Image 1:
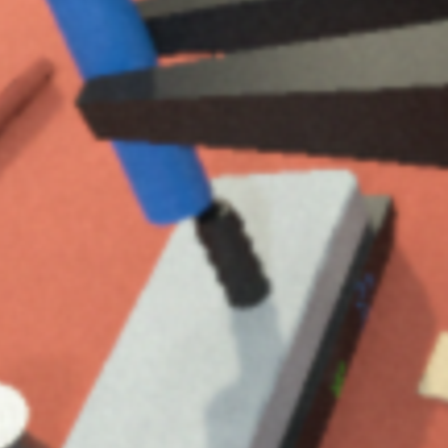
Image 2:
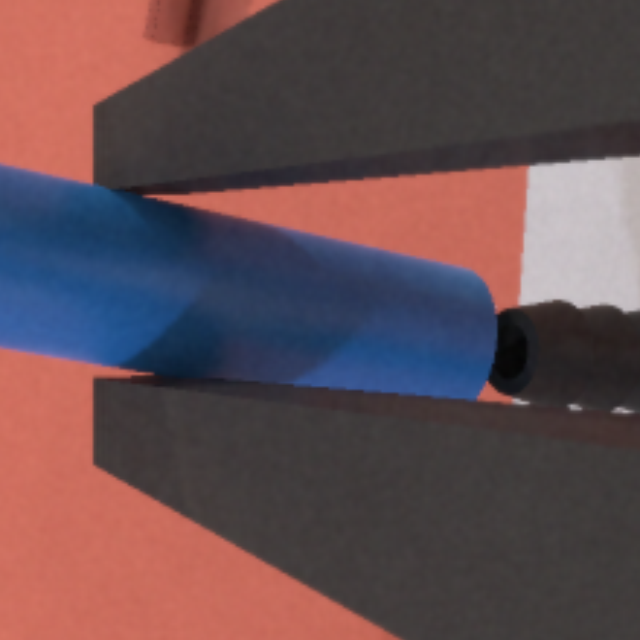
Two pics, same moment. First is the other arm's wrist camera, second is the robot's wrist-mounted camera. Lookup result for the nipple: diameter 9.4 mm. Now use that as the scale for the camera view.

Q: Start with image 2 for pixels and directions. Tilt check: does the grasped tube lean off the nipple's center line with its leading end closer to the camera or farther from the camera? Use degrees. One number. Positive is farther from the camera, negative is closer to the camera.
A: -2
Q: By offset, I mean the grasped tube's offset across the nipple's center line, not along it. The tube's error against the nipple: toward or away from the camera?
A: Away
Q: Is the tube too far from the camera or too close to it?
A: Too far from the camera, by 5.9 mm.
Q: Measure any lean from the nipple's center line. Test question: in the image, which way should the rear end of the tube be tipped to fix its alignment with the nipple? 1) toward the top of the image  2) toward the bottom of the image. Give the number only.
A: 2
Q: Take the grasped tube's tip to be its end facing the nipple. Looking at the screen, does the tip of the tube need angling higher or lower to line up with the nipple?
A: Higher
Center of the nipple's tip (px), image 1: (211, 210)
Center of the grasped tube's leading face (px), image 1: (179, 204)
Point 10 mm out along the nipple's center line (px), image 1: (191, 168)
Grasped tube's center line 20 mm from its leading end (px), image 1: (139, 112)
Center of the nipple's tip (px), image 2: (509, 351)
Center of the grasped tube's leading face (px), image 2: (449, 345)
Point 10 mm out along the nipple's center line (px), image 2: (411, 344)
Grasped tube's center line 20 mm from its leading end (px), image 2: (248, 305)
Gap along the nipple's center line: 1.7 mm
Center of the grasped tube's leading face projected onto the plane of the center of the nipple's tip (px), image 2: (465, 346)
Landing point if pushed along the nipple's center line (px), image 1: (183, 211)
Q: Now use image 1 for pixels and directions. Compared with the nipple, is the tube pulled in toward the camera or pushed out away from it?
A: Pushed out
